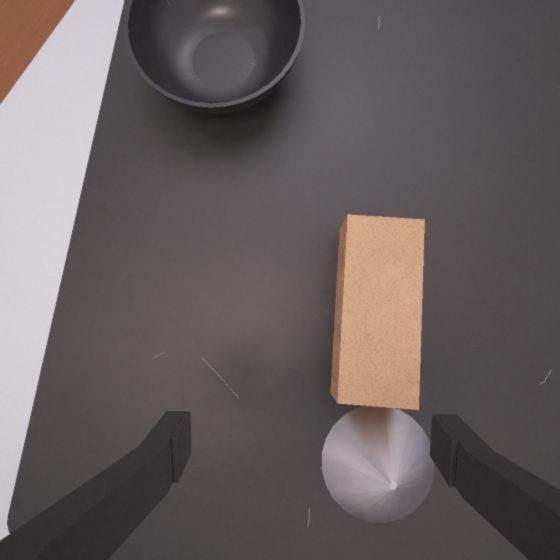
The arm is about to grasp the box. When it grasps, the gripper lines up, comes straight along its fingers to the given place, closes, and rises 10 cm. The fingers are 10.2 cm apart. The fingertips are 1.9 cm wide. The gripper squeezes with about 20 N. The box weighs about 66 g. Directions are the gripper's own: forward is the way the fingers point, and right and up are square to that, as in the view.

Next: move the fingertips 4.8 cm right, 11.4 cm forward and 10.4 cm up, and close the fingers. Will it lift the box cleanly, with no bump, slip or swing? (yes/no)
no
